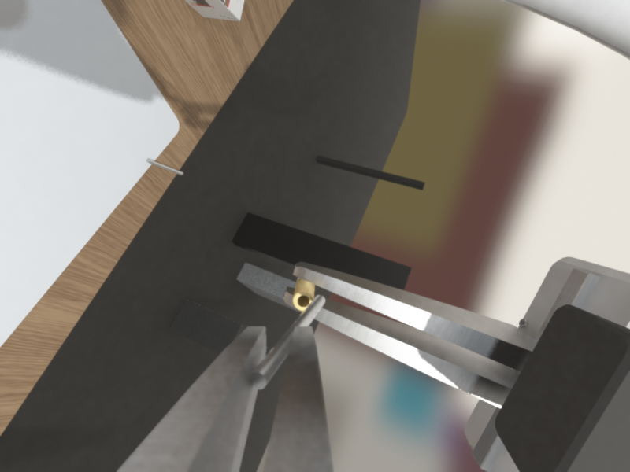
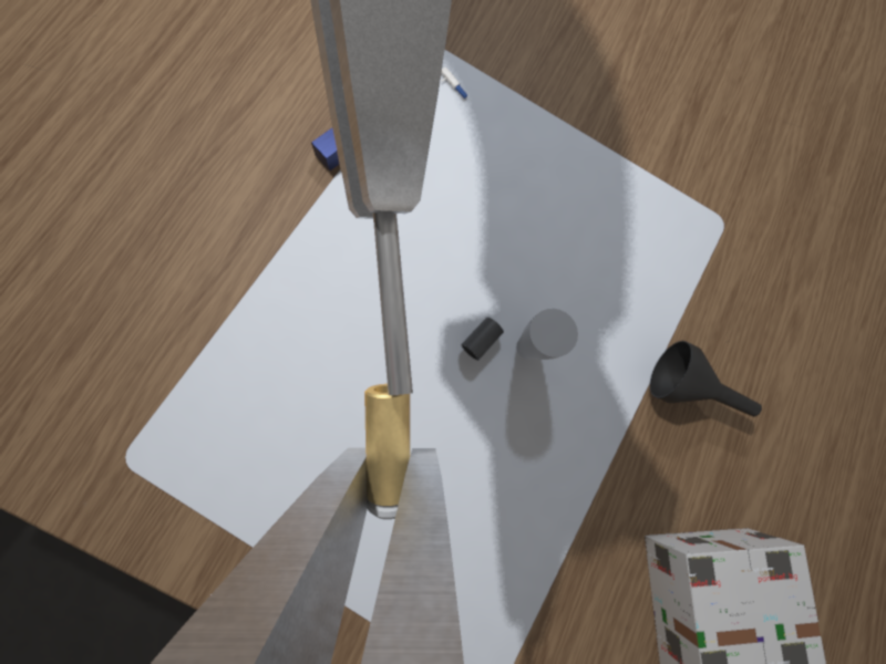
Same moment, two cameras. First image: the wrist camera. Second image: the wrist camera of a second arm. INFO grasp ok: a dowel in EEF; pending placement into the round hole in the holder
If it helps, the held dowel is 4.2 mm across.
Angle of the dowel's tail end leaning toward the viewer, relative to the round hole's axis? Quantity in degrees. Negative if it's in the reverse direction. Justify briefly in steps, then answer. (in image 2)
If it were straight, the dowel would be seen about 73° from end-on
It's seen about 89° from end-on
Its tail end leans 89 - 73 = 16° away from the viewer, so its leading end points toward the viewer
=> -16

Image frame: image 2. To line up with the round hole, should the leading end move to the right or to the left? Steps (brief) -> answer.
Leading end at [400, 394], round hole at [387, 389]
Gap along the axis ≈ 0.7 mm
Pushed straight in, it lands at [400, 398]
Its miss has a component of 13.3 px to the right
Scale that way ≈ 5.71 px/mm
Offset = 13.3 / 5.71 = 2.3 mm
=> Left

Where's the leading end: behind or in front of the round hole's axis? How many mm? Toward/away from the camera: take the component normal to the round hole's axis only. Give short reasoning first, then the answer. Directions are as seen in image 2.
Image 2: leading end at [400, 394], round hole at [387, 389]
Image 1: leading end at [319, 300], round hole at [303, 301]
Let g be the gap along the axis, d the offset away from image 2's camera, and s the offset to the right in image 2
s ≈ 2.3 mm
In image 2 it looks -1.0 mm out along the axis: 0.96 g + 0.28 d = -1.0
In image 1 it looks 6.2 mm across the axis (right is positive): -0.99 d + 0.16 s = 6.2
Solving: g = 0.7 mm, d = -5.9 mm
=> In front, 5.9 mm

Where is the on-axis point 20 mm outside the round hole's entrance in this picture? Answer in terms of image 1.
[300, 323]

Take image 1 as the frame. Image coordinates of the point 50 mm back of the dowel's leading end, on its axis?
[262, 374]

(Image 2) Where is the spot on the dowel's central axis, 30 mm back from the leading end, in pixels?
[385, 223]

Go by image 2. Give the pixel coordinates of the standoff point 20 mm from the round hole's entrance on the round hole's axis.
[385, 278]

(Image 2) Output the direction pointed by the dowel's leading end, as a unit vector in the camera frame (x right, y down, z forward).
[0.10, 0.99, -0.11]

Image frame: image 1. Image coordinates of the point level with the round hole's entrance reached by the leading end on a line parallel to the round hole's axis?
[319, 299]
